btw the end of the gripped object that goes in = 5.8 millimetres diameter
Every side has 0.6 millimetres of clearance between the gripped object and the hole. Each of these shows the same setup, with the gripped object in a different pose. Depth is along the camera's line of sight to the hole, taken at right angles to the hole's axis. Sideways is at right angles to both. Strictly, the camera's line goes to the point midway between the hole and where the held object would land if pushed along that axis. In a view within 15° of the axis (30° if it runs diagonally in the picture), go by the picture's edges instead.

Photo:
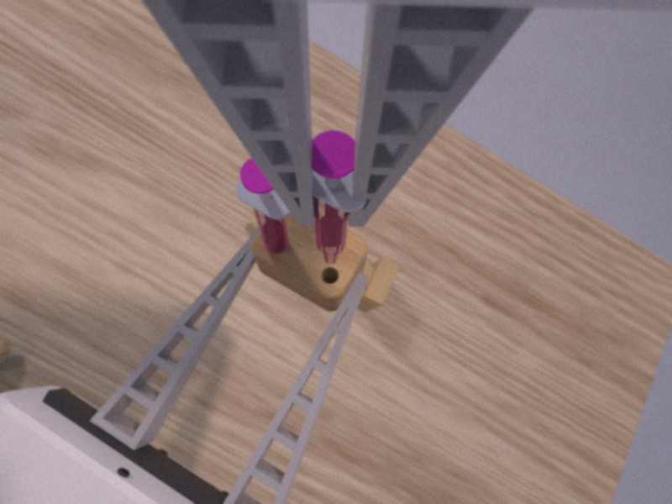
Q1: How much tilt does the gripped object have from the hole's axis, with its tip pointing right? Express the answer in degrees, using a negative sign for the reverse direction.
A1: 0.0
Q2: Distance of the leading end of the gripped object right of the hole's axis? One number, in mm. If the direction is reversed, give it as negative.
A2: 0.0
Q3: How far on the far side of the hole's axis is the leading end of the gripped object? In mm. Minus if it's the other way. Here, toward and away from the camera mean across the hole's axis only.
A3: 0.0
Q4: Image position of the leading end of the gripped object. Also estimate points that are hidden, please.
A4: [330, 258]
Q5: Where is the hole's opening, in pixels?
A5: [330, 275]

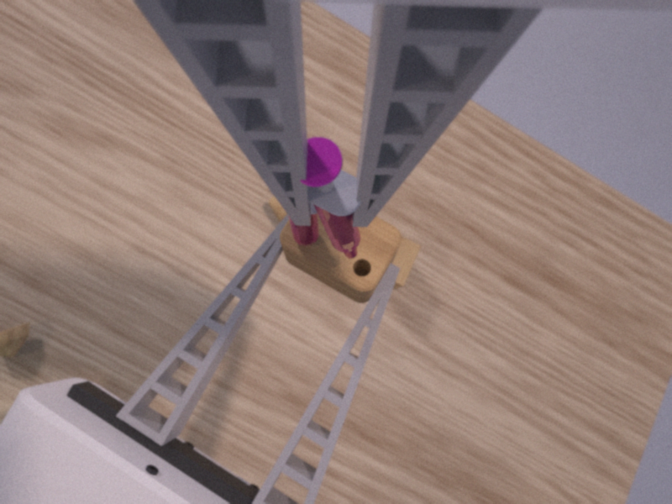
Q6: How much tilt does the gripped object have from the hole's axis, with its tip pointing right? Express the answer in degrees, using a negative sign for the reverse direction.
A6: 7.4
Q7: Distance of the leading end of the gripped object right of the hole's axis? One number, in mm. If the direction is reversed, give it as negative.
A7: -4.4
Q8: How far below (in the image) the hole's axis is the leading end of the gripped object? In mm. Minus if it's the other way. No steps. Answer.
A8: -2.6
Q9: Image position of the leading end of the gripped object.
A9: [351, 252]
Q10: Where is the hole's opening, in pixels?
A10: [362, 267]

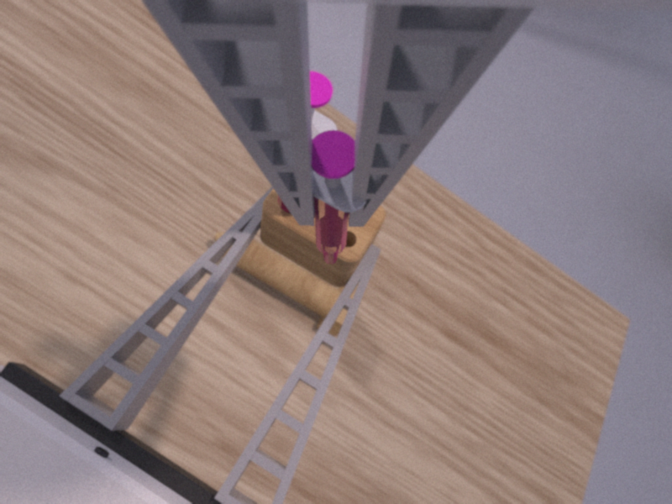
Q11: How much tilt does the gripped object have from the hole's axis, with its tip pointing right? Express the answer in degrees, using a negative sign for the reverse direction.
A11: 5.4
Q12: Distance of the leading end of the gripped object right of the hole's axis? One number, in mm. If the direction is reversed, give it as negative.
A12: -3.3
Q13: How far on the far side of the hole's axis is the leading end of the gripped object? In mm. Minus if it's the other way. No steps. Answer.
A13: -10.4
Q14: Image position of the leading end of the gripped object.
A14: [330, 258]
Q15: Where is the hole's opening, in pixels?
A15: [347, 239]

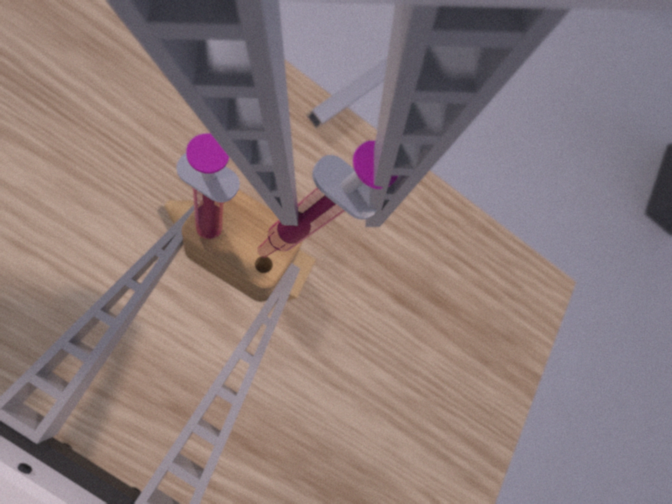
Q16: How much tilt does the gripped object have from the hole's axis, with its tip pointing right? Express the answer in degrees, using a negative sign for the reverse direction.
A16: -15.2
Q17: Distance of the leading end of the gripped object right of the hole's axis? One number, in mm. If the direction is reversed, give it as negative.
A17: -1.4
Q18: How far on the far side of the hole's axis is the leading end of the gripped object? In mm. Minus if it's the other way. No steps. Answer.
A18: -0.9
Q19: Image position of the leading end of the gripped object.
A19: [263, 250]
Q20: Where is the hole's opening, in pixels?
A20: [263, 264]

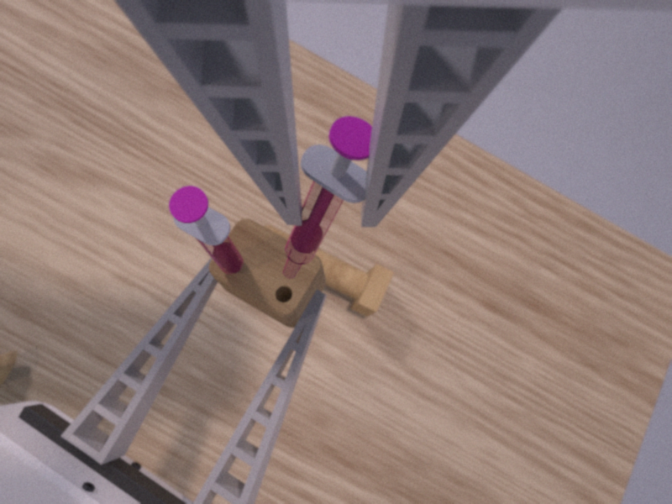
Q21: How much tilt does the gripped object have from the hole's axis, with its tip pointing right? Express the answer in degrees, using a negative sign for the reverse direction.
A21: -20.2
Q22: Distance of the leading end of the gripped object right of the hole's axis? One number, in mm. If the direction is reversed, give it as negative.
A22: 5.3
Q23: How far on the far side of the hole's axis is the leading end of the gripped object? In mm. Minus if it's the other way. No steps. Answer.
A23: -2.6
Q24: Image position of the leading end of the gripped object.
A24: [289, 273]
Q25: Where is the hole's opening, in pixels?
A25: [283, 294]

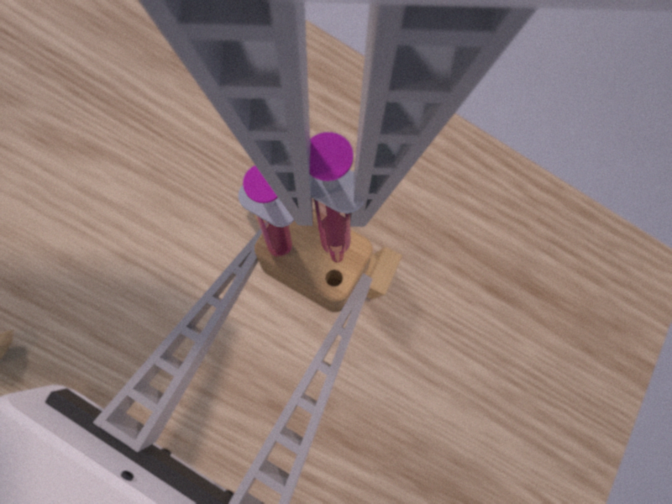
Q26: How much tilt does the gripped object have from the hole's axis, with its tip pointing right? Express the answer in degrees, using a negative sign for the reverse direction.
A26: 2.7
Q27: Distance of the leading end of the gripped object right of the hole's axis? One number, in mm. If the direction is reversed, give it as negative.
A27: 0.9
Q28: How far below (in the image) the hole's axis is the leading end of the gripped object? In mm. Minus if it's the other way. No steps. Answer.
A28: -3.2
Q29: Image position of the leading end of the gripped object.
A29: [337, 256]
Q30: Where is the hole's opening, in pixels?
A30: [334, 278]

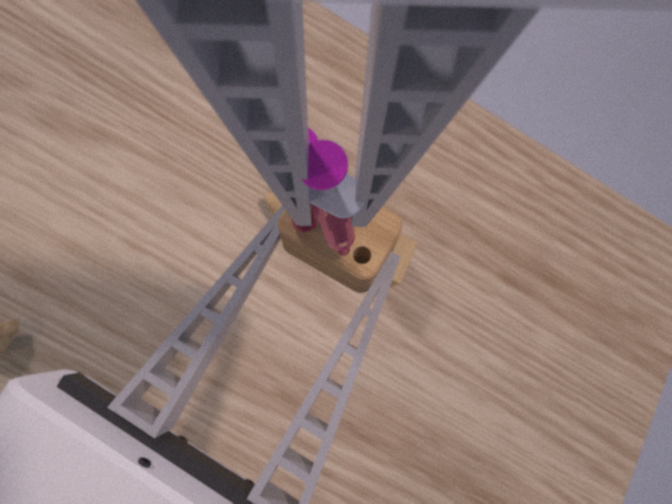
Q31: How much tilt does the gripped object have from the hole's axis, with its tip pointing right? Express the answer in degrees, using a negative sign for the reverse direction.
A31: 4.9
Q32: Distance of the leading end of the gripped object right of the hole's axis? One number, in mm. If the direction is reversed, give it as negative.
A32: -6.9
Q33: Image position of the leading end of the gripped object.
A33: [343, 249]
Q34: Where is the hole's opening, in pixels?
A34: [362, 255]

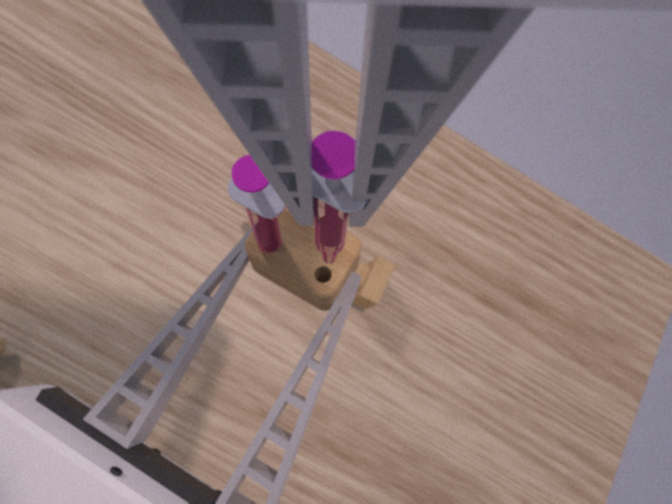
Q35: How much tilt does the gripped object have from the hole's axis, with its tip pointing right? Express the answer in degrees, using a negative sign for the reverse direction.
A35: -0.3
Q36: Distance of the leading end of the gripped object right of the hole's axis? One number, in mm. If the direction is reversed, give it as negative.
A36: 2.2
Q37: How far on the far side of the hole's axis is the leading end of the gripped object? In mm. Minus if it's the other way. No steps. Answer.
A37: -0.2
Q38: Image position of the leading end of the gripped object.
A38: [329, 257]
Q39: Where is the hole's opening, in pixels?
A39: [323, 274]
